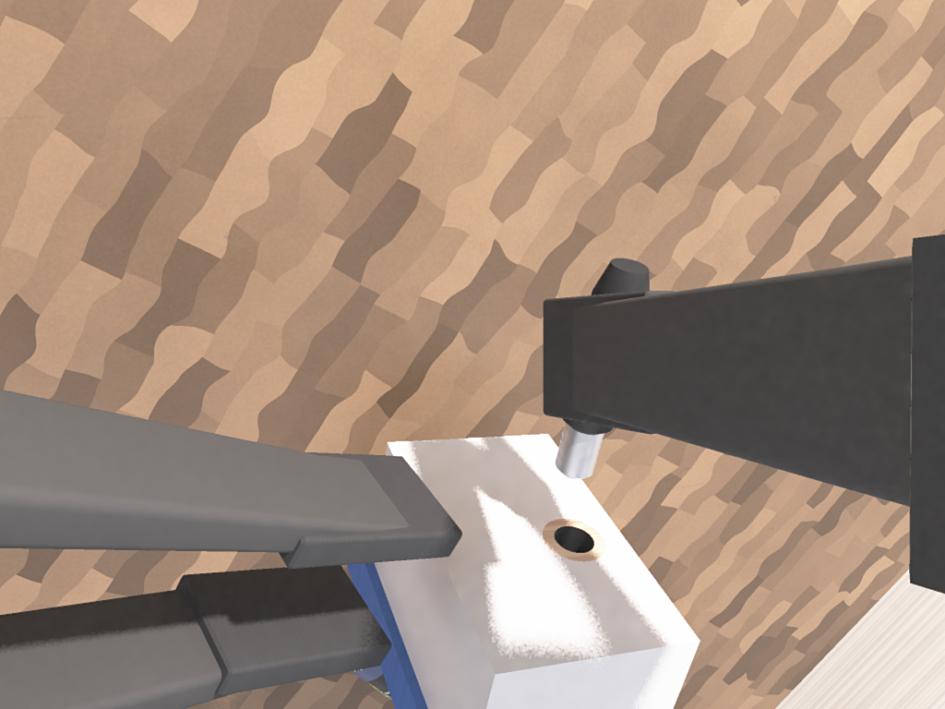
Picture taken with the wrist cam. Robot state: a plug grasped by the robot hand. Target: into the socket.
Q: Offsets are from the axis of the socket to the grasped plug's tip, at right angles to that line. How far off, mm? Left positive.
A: 4.5 mm
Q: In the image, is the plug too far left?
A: Yes
